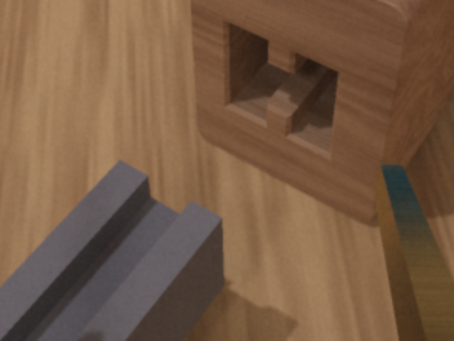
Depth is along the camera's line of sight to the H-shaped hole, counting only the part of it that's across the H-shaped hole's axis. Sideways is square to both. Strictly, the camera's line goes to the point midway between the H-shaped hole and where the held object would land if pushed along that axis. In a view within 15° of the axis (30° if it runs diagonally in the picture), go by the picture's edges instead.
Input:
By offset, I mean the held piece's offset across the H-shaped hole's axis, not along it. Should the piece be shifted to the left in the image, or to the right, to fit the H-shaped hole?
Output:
It should be shifted to the left.
